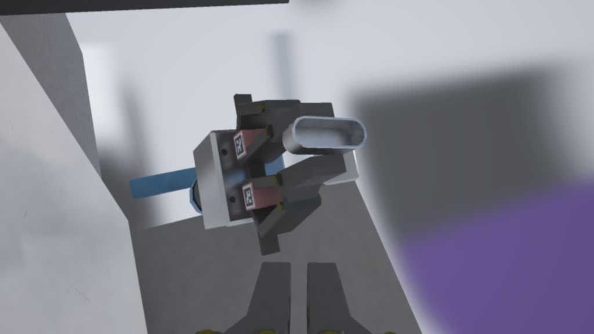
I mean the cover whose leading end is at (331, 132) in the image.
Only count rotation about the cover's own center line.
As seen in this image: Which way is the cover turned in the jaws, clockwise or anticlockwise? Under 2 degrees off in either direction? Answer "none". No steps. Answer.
clockwise
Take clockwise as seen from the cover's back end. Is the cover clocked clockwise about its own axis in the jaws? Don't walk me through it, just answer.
no
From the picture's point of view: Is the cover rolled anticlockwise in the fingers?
no
